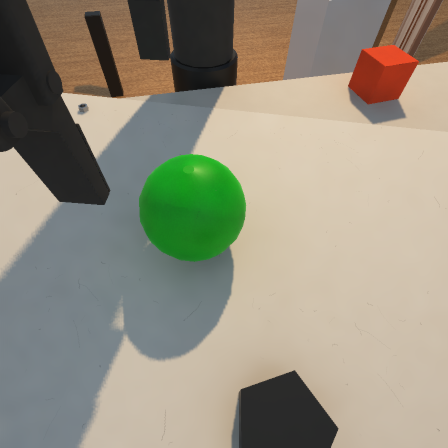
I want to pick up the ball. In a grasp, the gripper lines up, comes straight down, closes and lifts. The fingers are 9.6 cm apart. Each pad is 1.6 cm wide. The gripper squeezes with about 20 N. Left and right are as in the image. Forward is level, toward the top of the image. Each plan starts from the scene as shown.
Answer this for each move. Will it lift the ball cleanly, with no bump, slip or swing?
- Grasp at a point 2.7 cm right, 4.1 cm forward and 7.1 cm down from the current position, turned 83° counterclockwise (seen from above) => No.
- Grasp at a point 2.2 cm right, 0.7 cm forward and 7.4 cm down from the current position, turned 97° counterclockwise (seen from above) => Yes.
